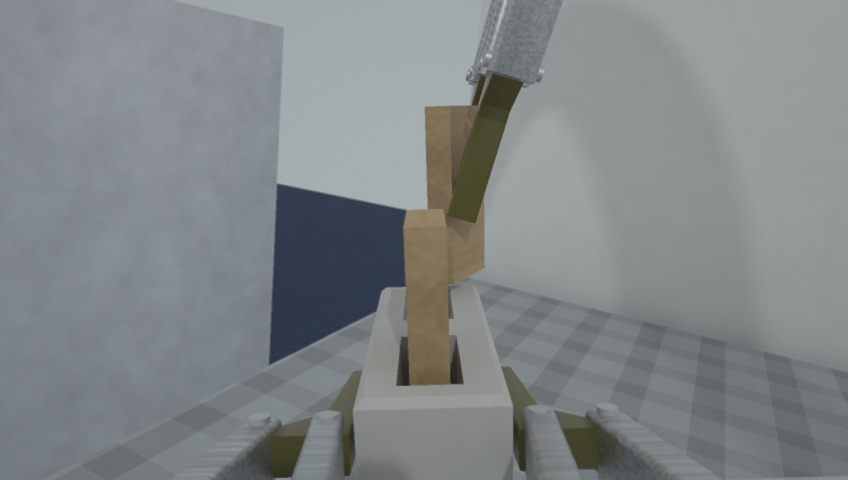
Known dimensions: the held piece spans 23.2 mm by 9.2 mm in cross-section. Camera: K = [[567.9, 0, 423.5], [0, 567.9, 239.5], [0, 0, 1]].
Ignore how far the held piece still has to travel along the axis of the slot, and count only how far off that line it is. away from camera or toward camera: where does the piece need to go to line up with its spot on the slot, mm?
toward camera, 19.3 mm
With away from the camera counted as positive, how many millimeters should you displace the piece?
-19.3 mm
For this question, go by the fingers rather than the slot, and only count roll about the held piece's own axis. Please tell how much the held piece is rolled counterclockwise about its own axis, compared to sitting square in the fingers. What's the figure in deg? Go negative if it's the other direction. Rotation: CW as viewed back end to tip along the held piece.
-31.8
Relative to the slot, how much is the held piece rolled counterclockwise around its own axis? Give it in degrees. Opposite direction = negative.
-31.8
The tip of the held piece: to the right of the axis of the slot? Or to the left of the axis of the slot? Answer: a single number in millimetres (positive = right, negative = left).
10.3
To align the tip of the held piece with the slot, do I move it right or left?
left
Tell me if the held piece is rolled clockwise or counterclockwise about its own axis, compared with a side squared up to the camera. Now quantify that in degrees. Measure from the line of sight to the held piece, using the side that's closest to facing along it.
clockwise, 28.7 degrees
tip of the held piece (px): [458, 274]
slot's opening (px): [428, 303]
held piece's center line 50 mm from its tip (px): [455, 128]
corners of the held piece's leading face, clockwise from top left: [429, 281], [462, 264], [484, 267], [453, 284]
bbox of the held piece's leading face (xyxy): [429, 264, 484, 284]
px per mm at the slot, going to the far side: 1.0
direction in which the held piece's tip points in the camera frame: [0.03, 0.98, 0.21]
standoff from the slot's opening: 4.0 mm
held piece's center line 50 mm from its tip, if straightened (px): [455, 128]
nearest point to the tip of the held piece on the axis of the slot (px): [427, 291]
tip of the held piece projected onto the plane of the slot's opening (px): [458, 285]
